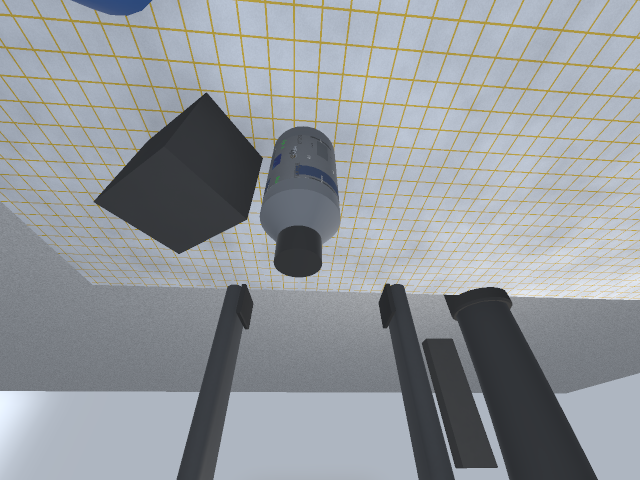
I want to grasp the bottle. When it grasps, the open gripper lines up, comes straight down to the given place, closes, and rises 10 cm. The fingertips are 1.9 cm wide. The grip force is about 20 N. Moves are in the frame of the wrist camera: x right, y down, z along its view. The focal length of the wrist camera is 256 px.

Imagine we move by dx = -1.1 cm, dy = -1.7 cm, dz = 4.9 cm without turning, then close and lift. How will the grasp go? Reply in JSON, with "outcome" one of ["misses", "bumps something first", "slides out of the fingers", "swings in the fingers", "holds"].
{"outcome": "slides out of the fingers"}
